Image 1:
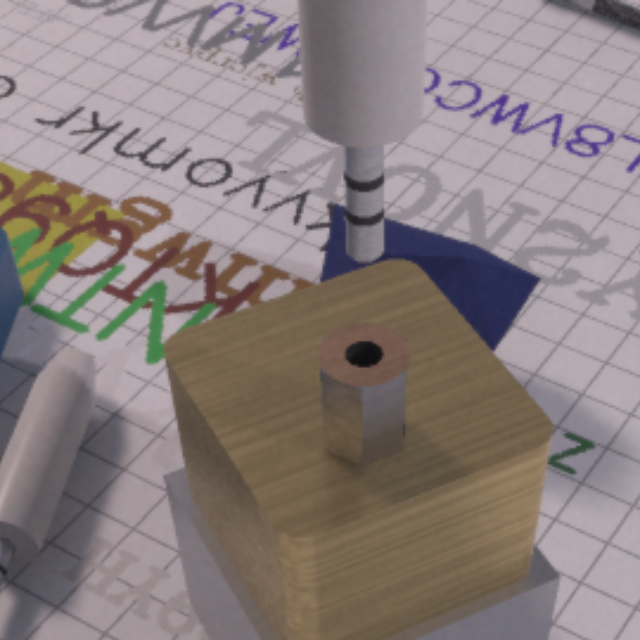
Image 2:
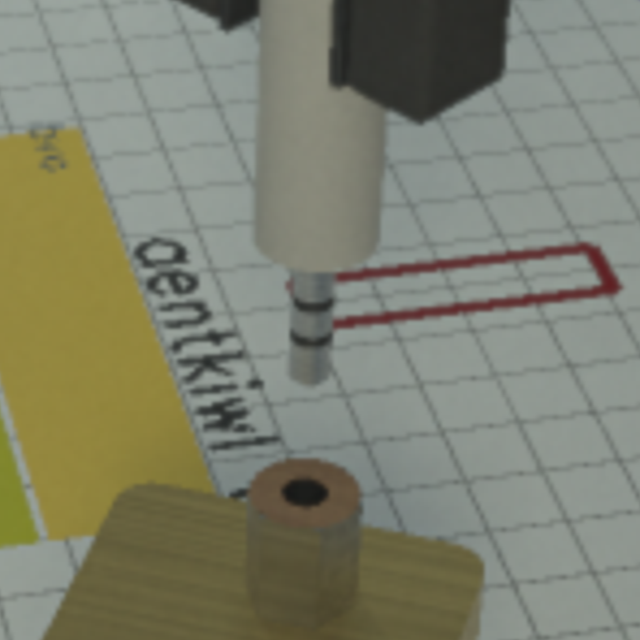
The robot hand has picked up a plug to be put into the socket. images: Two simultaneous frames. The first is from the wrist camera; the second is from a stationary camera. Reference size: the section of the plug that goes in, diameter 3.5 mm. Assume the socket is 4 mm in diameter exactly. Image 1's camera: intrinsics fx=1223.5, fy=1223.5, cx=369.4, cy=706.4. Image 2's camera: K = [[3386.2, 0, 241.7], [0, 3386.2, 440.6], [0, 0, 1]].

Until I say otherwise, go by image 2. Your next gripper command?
It's lined up and straight, so guide it straight in.

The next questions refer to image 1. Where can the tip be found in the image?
(364, 254)

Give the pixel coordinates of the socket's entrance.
(363, 354)

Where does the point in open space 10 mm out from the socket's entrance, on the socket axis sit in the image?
(363, 271)

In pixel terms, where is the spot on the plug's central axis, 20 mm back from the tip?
(362, 40)

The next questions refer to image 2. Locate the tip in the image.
(308, 377)

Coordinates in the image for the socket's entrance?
(305, 492)

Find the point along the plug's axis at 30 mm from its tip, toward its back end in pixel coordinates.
(324, 62)

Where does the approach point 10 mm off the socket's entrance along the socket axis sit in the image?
(309, 397)

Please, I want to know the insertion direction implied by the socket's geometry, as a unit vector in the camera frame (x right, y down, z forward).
[-0.02, 0.79, 0.61]

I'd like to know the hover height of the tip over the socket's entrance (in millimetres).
12 mm

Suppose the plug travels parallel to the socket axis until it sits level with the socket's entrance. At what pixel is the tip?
(303, 491)

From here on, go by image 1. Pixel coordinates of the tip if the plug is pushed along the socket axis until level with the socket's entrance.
(365, 354)
